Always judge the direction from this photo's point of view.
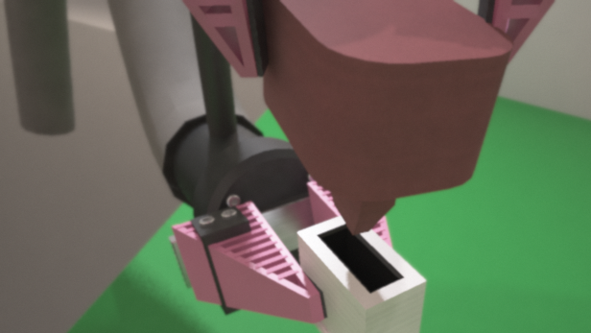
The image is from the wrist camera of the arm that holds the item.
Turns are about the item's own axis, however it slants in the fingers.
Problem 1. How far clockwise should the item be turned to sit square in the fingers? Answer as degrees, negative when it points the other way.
25
